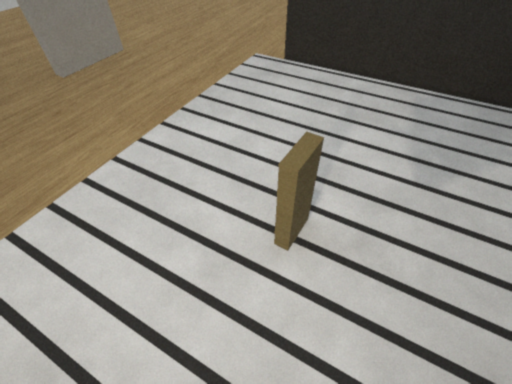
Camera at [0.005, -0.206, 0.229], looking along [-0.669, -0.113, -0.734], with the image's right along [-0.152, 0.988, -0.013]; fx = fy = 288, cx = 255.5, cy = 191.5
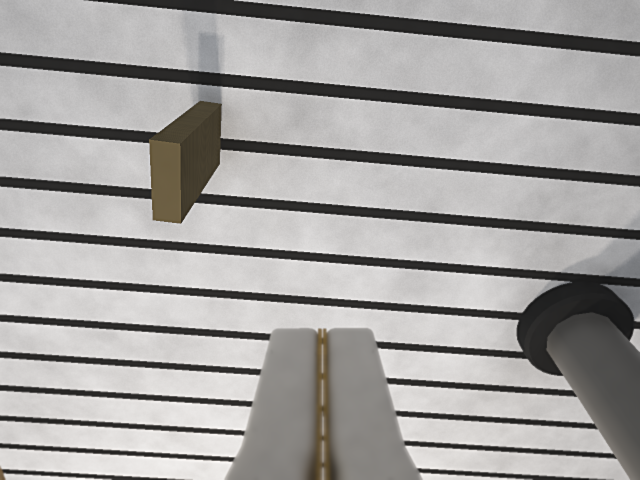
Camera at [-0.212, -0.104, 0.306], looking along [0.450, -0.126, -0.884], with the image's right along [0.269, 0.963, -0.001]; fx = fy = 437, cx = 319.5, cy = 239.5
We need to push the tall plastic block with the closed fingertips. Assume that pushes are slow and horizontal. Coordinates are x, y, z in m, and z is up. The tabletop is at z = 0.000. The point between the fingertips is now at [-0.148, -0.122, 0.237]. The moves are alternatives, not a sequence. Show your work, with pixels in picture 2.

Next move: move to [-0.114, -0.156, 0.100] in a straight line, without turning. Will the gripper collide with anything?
Path of the gripper's tip: [322, 363] to [275, 238]
Height above the table: 0.237 m to 0.100 m
Nothing is in the way.
Answer: No.

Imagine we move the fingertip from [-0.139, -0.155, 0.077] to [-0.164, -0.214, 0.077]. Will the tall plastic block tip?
Center of mass: [191, 154]
Path: [266, 180] to [149, 165]
The push is 0.077 m up, and the edge of the base is 0.007 m past the center of mass.
Tipping takes table friction over about 0.1, and most tables have more.
Answer: Yes
